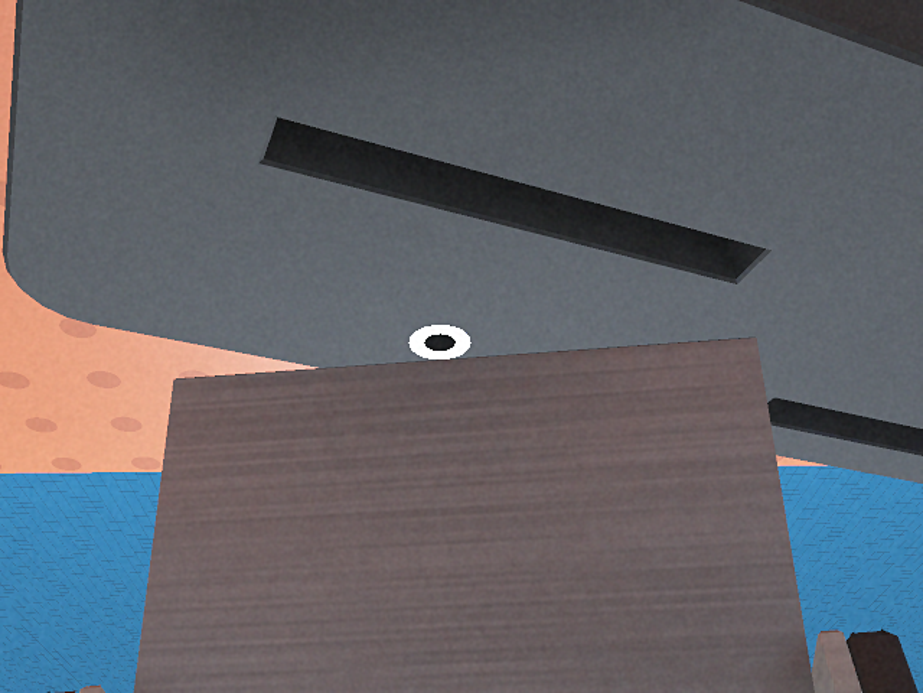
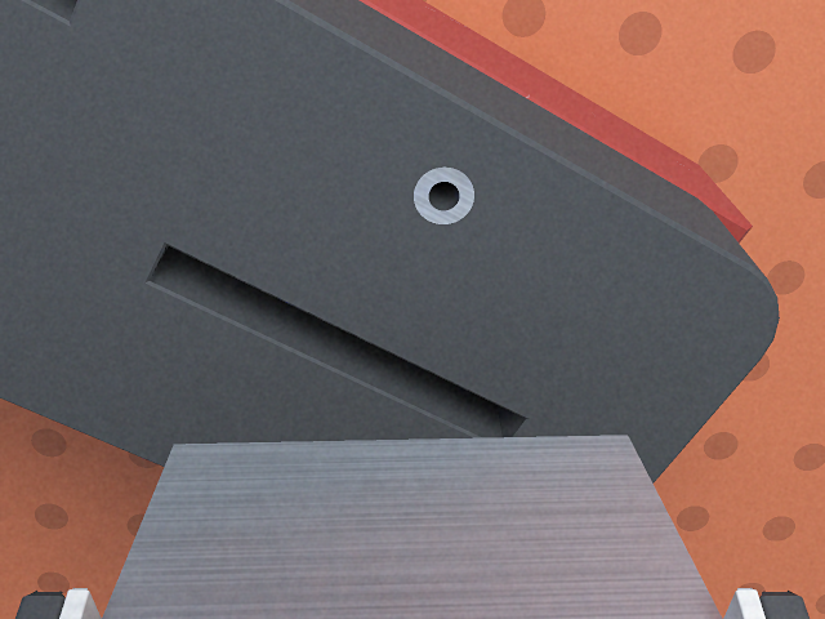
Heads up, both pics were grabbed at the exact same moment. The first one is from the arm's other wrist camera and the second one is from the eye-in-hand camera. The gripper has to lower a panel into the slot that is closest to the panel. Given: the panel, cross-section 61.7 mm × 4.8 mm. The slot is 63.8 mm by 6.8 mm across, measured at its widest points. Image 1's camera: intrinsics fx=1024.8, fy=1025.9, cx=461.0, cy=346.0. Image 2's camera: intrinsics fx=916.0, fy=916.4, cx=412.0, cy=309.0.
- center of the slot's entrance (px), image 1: (530, 209)
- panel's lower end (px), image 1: (458, 367)
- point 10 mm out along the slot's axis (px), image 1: (535, 275)
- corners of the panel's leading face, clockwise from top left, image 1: (173, 377), (756, 336), (750, 356), (189, 395)
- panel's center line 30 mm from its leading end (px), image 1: (462, 655)
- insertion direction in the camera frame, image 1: [-0.02, -0.83, 0.56]
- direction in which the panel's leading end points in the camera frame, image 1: [-0.01, -0.89, 0.46]
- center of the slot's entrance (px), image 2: (345, 354)
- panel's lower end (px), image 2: (402, 454)
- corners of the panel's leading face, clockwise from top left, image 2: (174, 443), (627, 434), (624, 464), (177, 473)
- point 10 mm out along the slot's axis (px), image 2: (342, 388)
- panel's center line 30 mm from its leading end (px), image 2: (409, 598)
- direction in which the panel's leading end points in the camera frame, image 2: [-0.04, -0.36, 0.93]
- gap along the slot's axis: 23.1 mm
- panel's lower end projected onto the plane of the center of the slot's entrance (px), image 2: (402, 366)
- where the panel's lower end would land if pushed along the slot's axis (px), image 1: (454, 204)
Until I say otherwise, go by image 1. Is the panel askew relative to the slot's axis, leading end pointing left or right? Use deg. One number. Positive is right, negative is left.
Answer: 1
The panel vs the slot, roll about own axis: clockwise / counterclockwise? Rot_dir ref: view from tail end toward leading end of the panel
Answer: counterclockwise
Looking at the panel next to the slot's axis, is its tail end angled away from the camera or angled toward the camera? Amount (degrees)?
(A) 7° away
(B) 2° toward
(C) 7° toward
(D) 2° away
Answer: A
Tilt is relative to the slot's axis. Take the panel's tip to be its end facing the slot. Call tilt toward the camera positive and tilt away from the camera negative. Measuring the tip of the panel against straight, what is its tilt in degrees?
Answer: +7°
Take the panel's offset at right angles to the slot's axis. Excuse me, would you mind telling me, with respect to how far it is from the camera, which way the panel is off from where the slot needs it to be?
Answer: Too near the camera
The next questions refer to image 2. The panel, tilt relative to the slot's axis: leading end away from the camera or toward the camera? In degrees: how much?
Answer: away, 7°
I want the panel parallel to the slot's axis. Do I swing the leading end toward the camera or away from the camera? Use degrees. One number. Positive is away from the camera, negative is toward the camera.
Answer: -7
